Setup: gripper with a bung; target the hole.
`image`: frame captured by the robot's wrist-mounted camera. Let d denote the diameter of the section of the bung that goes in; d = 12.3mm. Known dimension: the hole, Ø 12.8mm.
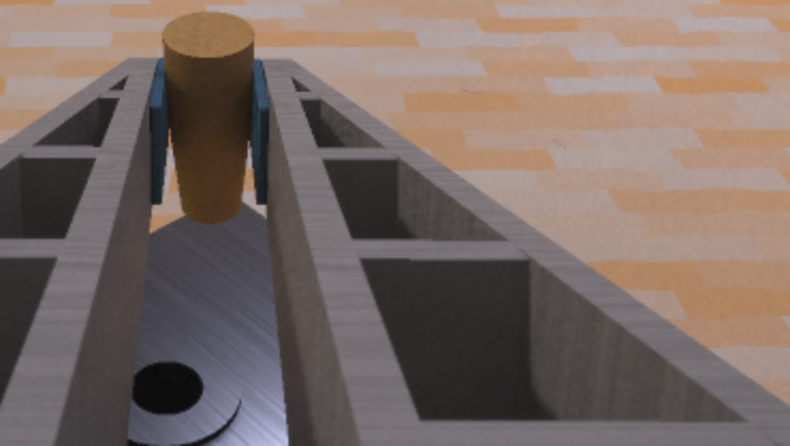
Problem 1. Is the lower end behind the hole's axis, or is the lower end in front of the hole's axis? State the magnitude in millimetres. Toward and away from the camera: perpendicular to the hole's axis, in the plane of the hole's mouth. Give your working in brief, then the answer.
Lower end at (211, 205), hole at (166, 387)
Gap along the axis ≈ 37.2 mm
Pushed straight in, it lands at (210, 376)
Its miss has a component of 11.0 px away from the viewer
Scale that way ≈ 4.19 px/mm
Offset = 11.0 / 4.19 = 2.6 mm
=> behind, 2.6 mm

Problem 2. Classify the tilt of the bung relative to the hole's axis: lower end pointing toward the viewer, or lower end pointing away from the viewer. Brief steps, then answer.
Lower end at (211, 205)
30 mm back along its center line: (208, 38)
If it were straight, that would be at (212, 35)
The difference has a component of 3.1 px toward the viewer
At about 3.32 px/mm, that's 3.1 / 3.32 = 0.9 mm
Its rear end leans asin(0.9 / 30) = 2° that way, so its lower end points away from the viewer
=> away

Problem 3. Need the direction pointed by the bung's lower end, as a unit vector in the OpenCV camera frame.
[0.01, 0.82, 0.57]

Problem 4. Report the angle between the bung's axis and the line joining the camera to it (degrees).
52°

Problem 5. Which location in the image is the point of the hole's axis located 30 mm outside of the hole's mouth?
(163, 251)

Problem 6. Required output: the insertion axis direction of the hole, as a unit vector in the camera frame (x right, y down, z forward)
[-0.01, 0.84, 0.54]

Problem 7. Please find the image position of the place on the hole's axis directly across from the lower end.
(162, 215)

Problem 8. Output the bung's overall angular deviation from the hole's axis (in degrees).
2°
